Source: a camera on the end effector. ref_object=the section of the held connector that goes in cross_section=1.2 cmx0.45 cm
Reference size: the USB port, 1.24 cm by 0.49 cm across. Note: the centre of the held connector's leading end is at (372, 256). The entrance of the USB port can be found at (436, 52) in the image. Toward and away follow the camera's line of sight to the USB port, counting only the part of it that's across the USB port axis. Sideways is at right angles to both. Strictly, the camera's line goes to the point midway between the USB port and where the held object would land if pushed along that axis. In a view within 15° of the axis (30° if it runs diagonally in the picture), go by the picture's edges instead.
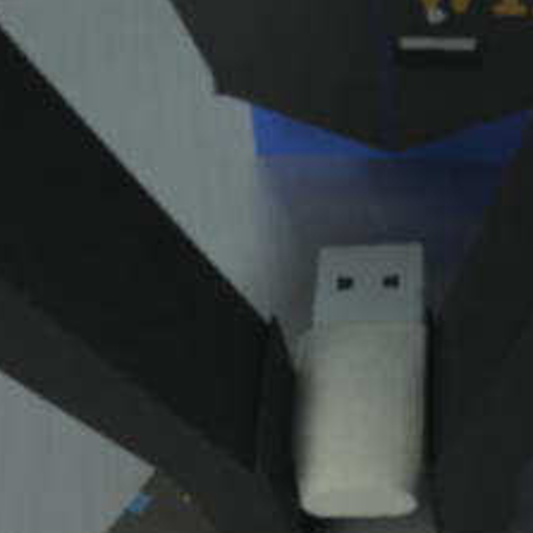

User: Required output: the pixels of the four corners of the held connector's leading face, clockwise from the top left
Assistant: (320, 246), (421, 242), (424, 266), (326, 270)
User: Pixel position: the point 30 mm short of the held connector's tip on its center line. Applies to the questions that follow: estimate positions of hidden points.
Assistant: (359, 482)
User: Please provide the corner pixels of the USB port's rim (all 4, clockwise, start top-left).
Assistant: (388, 34), (484, 35), (484, 70), (390, 68)
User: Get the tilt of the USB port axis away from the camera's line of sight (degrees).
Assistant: 24 degrees
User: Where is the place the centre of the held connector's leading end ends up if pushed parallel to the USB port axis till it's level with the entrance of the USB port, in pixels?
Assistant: (408, 155)
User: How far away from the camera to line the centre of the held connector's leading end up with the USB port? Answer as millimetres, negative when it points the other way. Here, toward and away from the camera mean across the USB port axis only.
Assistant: -16.2
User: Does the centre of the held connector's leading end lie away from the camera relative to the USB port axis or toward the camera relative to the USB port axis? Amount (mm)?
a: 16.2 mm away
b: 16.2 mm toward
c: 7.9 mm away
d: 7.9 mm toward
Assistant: a
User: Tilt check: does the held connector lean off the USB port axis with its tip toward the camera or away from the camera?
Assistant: Toward
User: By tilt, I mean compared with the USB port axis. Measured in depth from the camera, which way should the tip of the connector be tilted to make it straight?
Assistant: Away from the camera
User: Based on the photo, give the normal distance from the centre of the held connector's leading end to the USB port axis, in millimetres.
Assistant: 16.2 mm
